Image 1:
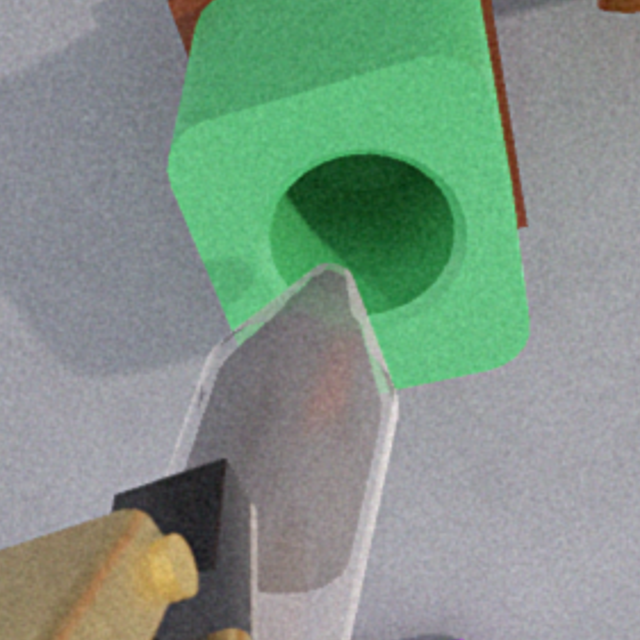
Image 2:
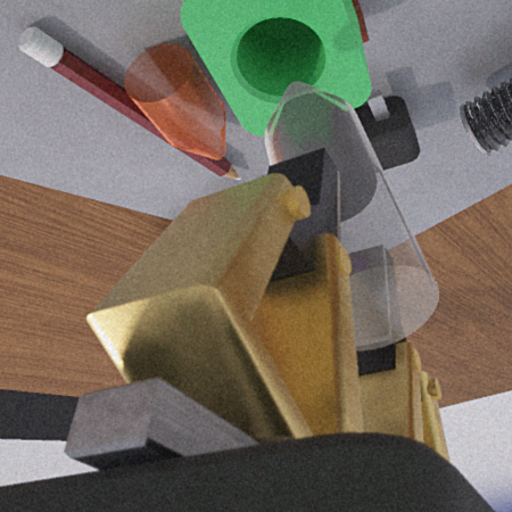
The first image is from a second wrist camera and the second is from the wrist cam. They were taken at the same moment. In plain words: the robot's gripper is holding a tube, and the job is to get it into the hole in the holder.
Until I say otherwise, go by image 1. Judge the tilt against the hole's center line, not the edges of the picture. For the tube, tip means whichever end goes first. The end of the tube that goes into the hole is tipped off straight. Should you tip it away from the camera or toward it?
away
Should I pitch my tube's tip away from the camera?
Yes.
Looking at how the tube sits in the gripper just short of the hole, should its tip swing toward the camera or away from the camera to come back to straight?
Its tip should swing 4° away from the camera.
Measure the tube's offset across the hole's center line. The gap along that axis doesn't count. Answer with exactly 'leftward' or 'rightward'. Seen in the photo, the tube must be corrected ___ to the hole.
rightward
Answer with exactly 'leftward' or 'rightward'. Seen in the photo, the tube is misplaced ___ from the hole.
leftward
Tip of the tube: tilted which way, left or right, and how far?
9° to the right
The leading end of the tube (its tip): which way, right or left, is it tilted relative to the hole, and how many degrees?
Right, 9°
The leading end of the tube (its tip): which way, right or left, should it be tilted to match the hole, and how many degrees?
Left, 9°
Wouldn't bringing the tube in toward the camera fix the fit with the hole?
No
